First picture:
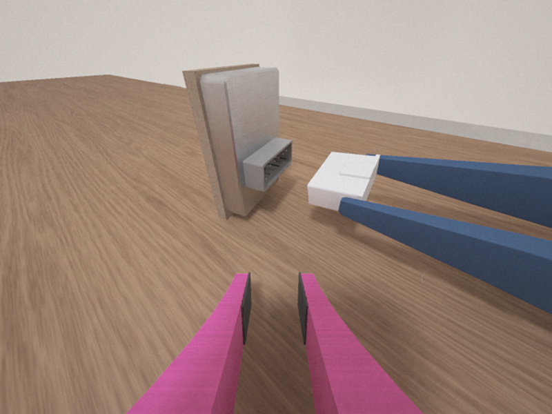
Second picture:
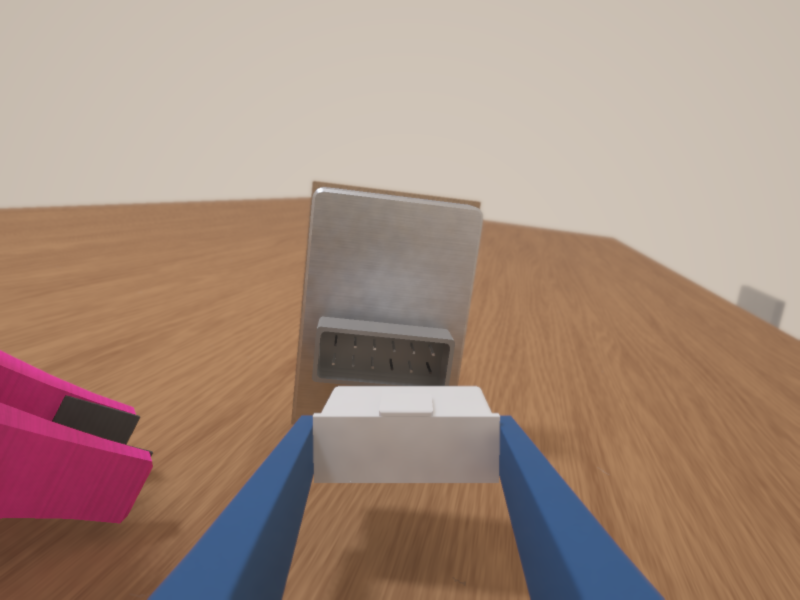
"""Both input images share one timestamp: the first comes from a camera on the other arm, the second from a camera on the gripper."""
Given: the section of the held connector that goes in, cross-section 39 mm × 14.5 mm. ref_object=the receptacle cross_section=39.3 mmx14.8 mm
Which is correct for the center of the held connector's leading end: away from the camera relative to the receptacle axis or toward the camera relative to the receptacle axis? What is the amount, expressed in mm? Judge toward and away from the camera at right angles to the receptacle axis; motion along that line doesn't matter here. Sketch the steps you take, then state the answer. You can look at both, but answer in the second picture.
The second picture: leading end at (407, 413), receptacle at (383, 360)
The first picture: leading end at (320, 176), receptacle at (279, 164)
Let g be the gap along the axis, d the offset away from the second picture's camera, and s the offset to the right in the second picture
s ≈ 4.1 mm
In the second picture it looks 14.5 mm out along the axis: 0.31 g + 0.95 d - 0.03 s = 14.5
In the first picture it looks 26.8 mm out along the axis: 0.92 g + 0.27 d + 0.27 s = 26.8
Solving: g = 25.9 mm, d = 6.9 mm
Answer: Away, 6.9 mm
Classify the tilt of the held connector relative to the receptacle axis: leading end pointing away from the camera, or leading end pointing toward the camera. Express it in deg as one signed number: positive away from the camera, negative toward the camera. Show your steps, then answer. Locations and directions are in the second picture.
If it were straight, the held connector would be seen about 23° from end-on
It's seen about 16° from end-on
Its rear end leans 23 - 16 = 7° toward the camera, so its leading end points away from the camera
Answer: 7
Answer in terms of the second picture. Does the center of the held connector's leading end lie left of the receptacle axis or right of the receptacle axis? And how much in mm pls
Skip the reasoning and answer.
Right, 4.1 mm
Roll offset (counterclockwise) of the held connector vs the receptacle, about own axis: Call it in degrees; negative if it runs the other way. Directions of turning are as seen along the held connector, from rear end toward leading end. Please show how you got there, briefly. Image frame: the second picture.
Across its leading end, its midline runs from (333, 413) to (481, 413)
Matched to the receptacle, that would run from (334, 404) to (480, 422)
So it's rolled about 7° counterclockwise
Answer: 7
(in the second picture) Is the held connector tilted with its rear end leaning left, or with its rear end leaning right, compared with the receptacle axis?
Left
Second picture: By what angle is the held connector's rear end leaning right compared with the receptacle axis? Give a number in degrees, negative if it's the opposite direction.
-4
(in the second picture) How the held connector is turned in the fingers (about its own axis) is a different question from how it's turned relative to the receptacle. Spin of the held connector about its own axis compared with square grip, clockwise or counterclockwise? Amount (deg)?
0°
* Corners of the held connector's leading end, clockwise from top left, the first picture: (332, 151), (331, 170), (308, 204), (307, 184)
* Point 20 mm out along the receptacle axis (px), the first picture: (309, 170)
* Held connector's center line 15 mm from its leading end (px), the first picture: (345, 180)
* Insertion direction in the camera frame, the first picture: [-0.90, -0.27, 0.35]
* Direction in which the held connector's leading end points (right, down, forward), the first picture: [-0.84, -0.24, 0.49]
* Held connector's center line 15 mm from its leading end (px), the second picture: (406, 430)
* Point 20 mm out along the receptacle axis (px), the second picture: (386, 383)
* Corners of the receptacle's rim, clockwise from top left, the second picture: (320, 330), (450, 343), (444, 389), (316, 377)
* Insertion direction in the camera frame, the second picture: [-0.08, -0.23, 0.97]
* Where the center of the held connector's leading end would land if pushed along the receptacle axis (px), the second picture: (400, 380)
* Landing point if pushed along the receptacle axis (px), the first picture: (283, 168)
